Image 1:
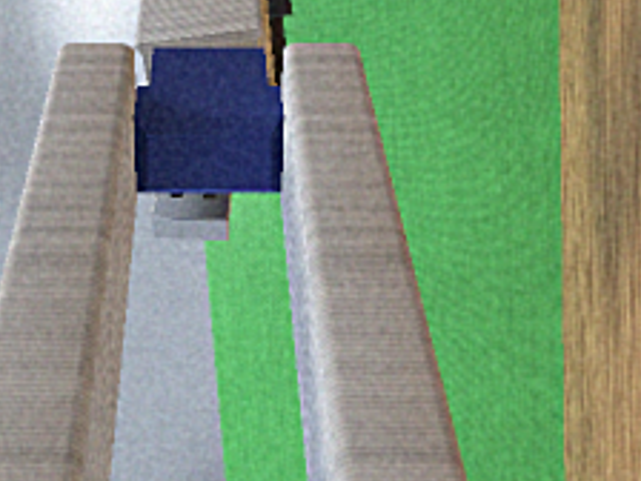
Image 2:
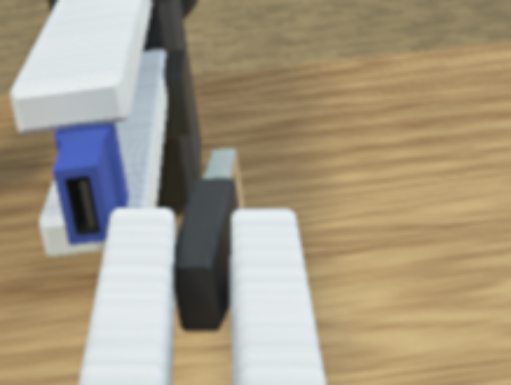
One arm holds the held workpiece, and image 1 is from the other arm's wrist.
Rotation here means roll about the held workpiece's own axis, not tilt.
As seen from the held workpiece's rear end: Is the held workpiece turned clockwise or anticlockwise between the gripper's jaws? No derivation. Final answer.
Anticlockwise
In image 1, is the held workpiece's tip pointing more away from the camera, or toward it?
Toward
